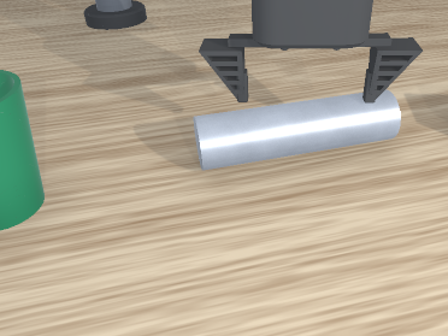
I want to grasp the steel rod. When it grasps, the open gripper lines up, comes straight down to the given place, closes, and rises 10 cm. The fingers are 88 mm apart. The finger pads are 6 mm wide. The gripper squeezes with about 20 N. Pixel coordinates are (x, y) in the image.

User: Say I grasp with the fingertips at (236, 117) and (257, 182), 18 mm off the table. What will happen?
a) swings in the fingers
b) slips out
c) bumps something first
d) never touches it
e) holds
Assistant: a
